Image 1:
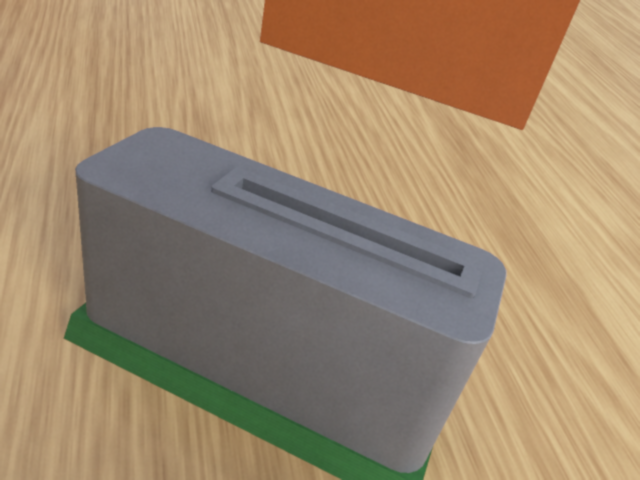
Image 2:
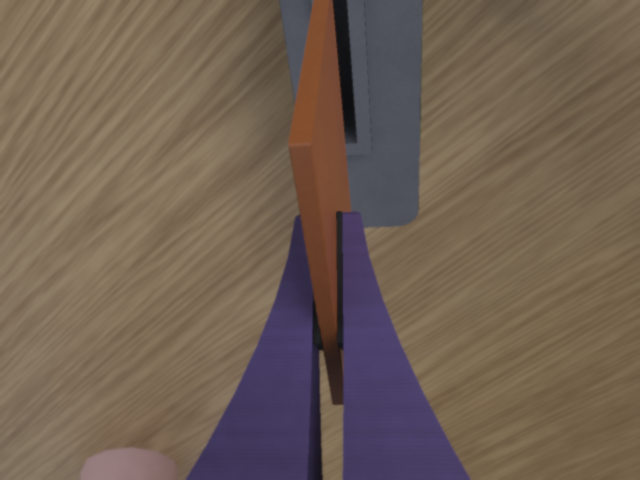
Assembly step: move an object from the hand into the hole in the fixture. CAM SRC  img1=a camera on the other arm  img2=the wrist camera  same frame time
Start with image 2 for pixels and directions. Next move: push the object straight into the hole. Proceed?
Yes. It's lined up and straight, so guide it straight in.
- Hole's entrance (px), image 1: (345, 224)
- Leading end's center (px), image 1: (386, 82)
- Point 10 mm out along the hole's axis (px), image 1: (354, 189)
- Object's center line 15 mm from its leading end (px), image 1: (406, 5)
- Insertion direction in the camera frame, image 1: [-0.19, 0.79, 0.58]
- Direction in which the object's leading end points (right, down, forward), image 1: [-0.19, 0.79, 0.58]
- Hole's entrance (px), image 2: (341, 50)
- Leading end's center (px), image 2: (336, 118)
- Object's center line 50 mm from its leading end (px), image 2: (325, 287)
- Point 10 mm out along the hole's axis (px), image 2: (340, 67)
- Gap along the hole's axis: 35.7 mm
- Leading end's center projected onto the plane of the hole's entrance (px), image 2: (341, 47)
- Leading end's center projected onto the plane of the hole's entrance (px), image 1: (347, 225)
